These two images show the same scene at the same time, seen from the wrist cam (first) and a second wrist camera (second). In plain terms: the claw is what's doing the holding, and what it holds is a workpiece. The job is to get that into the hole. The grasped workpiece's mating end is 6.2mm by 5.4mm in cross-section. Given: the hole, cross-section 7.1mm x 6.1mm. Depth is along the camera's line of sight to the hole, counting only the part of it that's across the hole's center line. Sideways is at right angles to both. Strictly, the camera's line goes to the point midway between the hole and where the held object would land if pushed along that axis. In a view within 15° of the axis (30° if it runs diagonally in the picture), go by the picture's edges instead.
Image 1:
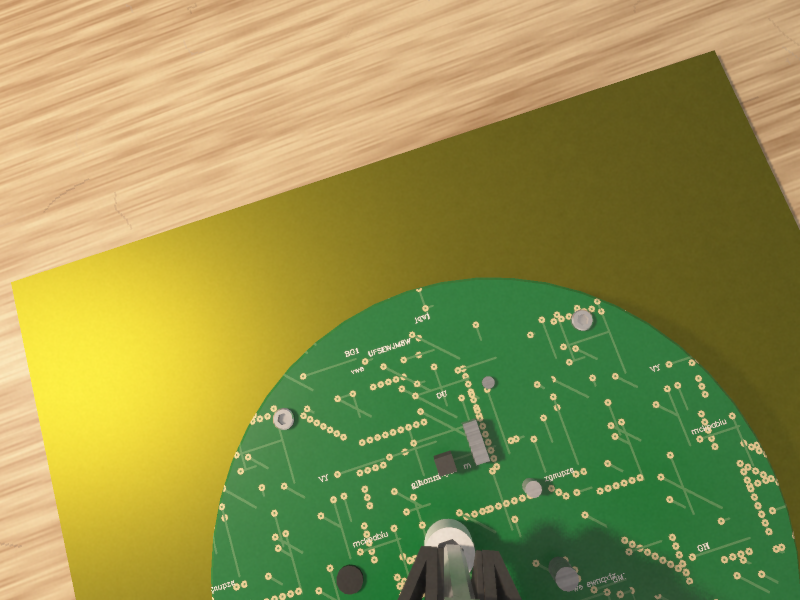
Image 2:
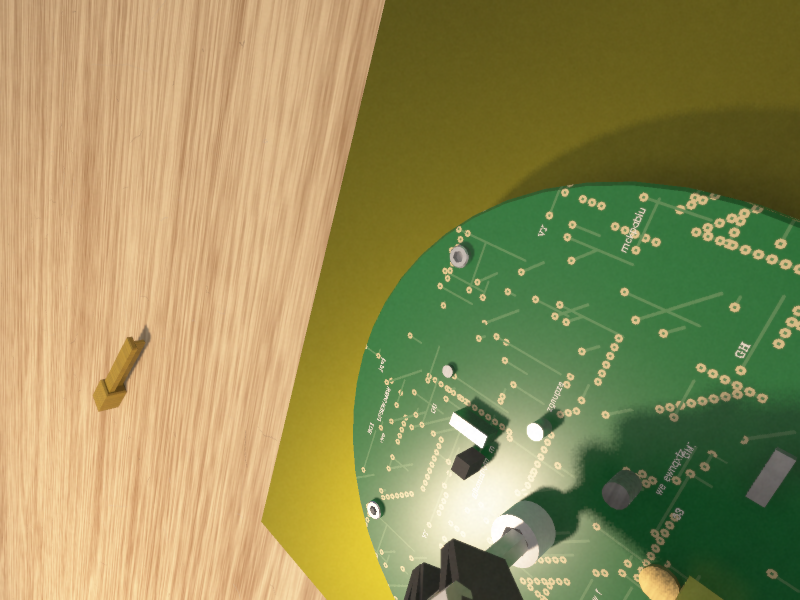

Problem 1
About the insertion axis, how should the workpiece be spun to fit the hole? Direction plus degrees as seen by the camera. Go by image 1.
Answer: CCW 21°

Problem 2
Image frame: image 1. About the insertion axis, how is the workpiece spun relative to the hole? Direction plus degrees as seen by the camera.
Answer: CW 21°
